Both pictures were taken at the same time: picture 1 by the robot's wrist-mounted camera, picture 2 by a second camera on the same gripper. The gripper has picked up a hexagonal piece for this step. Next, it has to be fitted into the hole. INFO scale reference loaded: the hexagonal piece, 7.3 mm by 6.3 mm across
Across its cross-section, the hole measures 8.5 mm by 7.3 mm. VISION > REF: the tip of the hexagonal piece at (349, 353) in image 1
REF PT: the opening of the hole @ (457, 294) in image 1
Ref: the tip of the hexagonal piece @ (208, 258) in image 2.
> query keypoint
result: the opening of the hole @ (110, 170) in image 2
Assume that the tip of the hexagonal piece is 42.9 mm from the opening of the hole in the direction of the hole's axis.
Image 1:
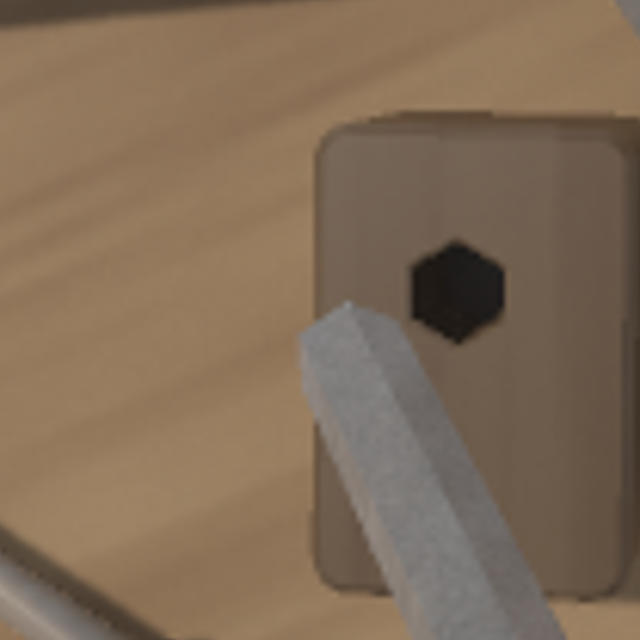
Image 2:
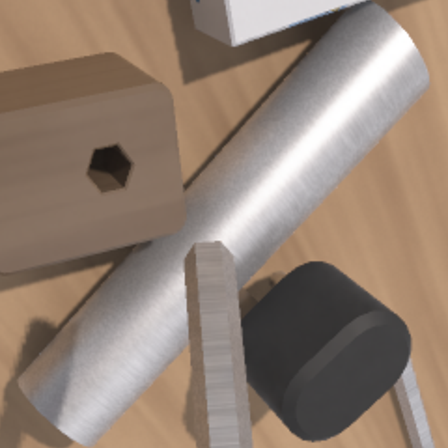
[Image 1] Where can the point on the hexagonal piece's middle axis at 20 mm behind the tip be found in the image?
(427, 514)
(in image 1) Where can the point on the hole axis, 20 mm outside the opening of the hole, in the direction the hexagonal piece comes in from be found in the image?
(413, 325)
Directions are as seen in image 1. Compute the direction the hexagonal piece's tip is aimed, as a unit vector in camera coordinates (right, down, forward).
[-0.37, -0.42, 0.83]
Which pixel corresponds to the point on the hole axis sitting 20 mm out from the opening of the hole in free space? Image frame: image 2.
(147, 207)
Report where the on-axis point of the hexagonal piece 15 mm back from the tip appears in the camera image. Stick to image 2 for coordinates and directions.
(216, 344)
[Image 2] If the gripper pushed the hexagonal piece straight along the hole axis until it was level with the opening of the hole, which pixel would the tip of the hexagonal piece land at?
(116, 168)
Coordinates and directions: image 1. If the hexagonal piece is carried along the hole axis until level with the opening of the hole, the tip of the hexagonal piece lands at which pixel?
(457, 280)
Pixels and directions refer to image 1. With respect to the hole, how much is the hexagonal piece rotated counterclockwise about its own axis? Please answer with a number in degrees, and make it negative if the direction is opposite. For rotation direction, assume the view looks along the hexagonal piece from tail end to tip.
+3
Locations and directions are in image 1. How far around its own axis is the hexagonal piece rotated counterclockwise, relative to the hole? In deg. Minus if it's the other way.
+3
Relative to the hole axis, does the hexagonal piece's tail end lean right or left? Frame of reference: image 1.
Right
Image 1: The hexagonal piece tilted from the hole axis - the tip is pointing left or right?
Left
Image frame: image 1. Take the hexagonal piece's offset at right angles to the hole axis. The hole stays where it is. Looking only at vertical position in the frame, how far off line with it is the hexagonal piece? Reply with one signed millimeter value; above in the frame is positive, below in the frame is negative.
+1.1 mm
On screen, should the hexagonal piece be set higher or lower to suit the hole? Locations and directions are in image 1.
lower
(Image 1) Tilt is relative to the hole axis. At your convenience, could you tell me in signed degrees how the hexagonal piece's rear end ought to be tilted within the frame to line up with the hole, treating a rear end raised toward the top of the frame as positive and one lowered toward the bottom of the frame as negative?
+20°
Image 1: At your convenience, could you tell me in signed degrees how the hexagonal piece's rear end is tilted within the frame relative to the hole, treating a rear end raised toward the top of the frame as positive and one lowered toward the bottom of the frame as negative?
-20°
